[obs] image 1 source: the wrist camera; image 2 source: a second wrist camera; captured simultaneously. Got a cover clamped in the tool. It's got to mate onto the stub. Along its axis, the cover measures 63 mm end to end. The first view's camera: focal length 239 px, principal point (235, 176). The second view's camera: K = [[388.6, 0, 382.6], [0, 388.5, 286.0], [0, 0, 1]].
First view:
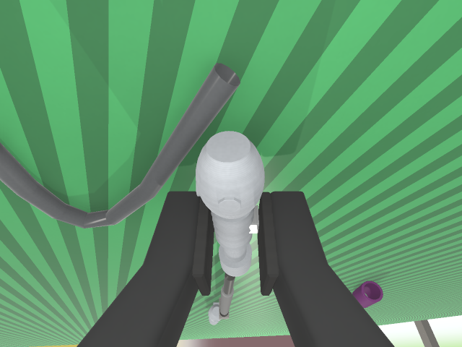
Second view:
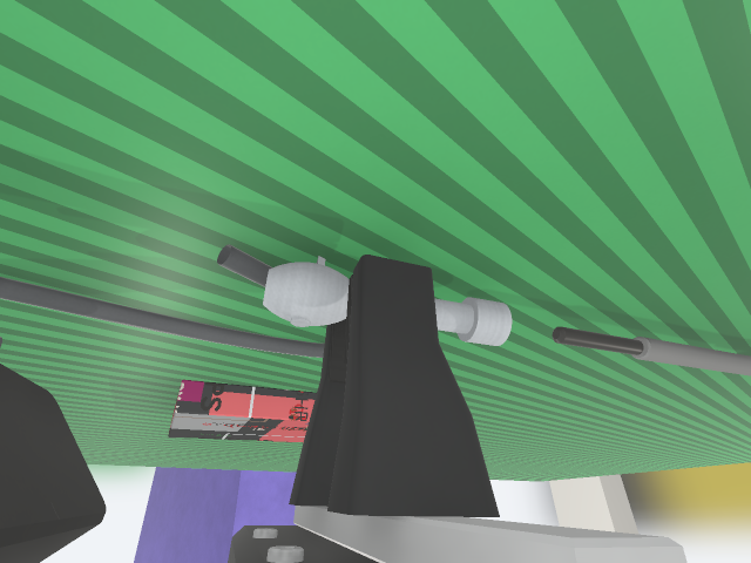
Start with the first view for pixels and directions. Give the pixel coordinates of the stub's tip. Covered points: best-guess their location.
(230, 274)
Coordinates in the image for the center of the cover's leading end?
(235, 260)
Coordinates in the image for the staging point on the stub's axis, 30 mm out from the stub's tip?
(233, 253)
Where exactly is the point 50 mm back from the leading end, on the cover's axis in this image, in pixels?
(230, 186)
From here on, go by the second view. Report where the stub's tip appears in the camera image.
(555, 334)
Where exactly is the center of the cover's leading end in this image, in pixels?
(499, 324)
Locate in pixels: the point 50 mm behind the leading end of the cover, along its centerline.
(320, 295)
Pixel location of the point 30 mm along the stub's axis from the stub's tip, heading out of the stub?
(472, 320)
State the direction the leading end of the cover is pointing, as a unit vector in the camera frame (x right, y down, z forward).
[0.95, 0.17, 0.27]
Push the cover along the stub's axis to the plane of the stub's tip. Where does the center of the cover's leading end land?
(559, 334)
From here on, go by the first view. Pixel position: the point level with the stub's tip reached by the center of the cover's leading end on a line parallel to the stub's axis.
(232, 275)
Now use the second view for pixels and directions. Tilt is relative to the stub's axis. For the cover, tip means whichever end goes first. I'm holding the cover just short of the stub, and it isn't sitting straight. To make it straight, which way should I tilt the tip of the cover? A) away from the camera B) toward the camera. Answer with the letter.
A
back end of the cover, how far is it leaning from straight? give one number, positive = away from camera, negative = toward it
+5°
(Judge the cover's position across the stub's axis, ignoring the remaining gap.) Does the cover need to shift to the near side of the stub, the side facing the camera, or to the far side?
far
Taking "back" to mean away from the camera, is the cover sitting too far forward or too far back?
too far forward
